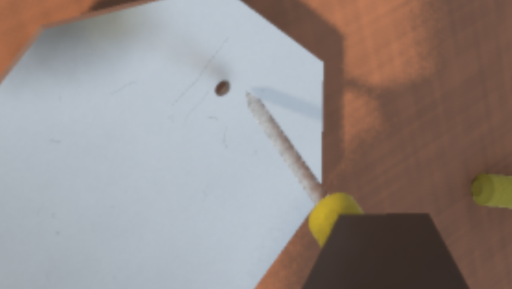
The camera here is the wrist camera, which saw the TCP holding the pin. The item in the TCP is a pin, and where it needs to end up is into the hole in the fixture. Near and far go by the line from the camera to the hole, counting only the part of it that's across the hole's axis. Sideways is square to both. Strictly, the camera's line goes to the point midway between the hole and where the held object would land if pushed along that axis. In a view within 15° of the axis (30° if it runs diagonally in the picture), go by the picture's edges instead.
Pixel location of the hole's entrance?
(222, 88)

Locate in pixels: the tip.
(246, 92)

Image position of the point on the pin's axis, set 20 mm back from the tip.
(299, 168)

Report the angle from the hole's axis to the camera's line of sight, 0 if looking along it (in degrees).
40.1

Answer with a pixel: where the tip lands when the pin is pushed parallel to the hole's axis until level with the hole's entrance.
(238, 85)

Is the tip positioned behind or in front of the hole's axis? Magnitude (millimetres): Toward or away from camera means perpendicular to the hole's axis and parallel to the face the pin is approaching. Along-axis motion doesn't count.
2.1 mm behind

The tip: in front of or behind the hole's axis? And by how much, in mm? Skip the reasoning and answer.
2.1 mm behind

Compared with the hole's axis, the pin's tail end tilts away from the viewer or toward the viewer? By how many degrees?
1.3 degrees toward

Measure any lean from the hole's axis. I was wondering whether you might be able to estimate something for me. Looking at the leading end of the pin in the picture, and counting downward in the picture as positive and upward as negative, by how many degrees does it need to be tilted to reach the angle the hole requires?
+7.9°

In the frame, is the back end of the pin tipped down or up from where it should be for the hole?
down
